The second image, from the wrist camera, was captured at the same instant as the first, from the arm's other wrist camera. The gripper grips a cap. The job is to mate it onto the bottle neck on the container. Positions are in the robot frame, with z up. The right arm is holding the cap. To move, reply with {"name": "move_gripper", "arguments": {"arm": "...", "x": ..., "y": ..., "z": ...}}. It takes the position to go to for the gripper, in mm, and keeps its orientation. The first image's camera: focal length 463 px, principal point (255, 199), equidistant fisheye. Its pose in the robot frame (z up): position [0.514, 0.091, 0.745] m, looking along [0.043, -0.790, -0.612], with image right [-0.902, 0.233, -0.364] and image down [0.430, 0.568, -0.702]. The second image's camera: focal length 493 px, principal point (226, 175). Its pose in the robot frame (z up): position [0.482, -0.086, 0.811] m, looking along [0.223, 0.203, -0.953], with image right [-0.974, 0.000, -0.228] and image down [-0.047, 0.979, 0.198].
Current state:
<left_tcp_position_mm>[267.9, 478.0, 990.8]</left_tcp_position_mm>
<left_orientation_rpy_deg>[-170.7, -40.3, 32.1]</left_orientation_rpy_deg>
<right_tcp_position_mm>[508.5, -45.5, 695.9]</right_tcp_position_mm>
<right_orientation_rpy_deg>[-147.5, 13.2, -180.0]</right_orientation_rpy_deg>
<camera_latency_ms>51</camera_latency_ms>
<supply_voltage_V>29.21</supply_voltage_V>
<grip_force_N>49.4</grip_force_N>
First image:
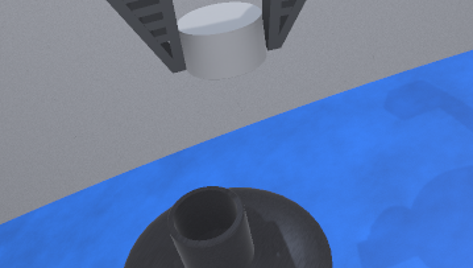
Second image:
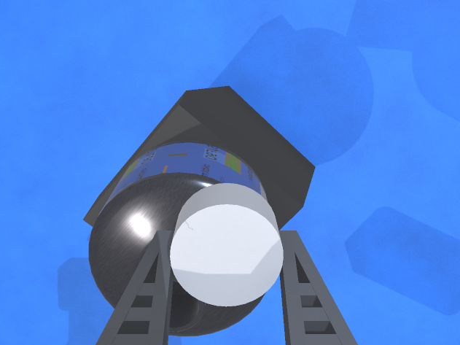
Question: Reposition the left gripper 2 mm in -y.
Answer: {"name": "move_gripper", "arguments": {"arm": "left", "x": 267.9, "y": 476.0, "z": 990.8}}
